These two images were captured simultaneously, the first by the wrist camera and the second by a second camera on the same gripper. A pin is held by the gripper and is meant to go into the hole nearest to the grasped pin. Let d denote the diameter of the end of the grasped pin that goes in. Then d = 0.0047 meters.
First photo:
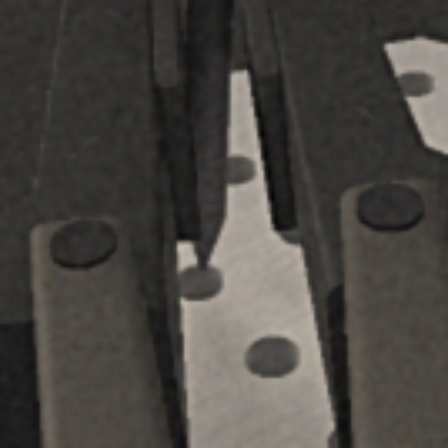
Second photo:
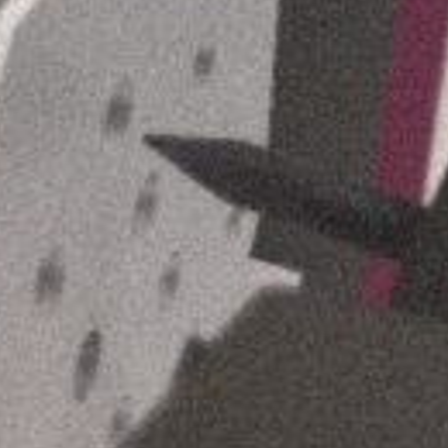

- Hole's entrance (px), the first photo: [198, 282]
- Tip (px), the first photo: [203, 269]
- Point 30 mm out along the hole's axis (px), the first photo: [166, 48]
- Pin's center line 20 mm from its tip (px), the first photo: [207, 111]
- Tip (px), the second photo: [144, 137]
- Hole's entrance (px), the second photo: [118, 114]
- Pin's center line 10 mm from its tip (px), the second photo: [271, 184]
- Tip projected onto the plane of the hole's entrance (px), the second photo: [112, 129]
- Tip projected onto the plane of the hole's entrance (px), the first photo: [205, 288]

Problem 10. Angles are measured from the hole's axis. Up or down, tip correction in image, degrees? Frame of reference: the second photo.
Down 6°

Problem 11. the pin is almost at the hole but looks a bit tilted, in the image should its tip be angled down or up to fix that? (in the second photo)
its tip should be angled down.

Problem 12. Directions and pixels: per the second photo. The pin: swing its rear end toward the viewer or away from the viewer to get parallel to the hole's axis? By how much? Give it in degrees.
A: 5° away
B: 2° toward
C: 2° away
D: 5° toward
D

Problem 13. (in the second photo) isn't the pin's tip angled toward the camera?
yes

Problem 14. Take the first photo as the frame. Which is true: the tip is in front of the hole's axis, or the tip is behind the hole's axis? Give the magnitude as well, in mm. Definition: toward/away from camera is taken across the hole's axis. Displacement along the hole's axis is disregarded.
1.1 mm in front

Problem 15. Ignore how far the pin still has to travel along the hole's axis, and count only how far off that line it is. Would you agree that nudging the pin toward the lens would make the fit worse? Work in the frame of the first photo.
Yes
